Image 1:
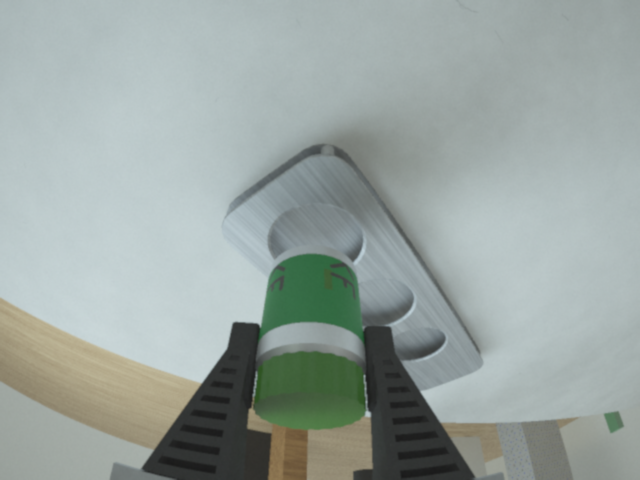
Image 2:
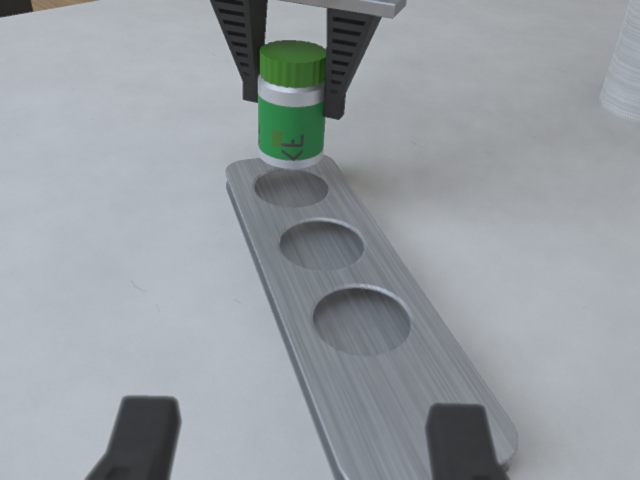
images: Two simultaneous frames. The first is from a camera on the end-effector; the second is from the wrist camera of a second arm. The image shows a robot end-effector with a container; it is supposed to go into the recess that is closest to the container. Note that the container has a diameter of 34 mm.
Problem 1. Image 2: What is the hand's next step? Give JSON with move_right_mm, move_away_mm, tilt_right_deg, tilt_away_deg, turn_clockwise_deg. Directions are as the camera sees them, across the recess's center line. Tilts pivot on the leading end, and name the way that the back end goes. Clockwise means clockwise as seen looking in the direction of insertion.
{"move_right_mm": 1.0, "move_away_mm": -0.4, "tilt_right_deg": 0, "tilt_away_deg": 0, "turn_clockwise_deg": 0}
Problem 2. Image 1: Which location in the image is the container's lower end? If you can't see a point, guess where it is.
(313, 274)
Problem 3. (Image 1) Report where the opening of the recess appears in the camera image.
(316, 244)
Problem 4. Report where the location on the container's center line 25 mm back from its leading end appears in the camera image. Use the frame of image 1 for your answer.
(311, 327)
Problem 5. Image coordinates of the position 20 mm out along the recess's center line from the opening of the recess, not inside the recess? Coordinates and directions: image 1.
(316, 278)
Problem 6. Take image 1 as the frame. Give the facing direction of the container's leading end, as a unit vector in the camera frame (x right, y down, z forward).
[0.01, -0.63, 0.77]
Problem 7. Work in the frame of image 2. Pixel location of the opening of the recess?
(291, 186)
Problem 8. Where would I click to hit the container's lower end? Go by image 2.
(290, 156)
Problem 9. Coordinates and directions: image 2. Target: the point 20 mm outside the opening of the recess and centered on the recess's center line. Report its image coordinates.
(292, 153)
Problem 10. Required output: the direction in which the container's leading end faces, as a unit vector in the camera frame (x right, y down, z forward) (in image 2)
[-0.06, 0.81, 0.58]
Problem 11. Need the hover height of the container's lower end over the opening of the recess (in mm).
18
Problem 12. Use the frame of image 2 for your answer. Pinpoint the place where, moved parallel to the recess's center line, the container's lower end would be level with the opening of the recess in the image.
(289, 185)
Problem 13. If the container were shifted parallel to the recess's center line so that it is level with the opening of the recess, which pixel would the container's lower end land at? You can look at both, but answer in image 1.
(314, 244)
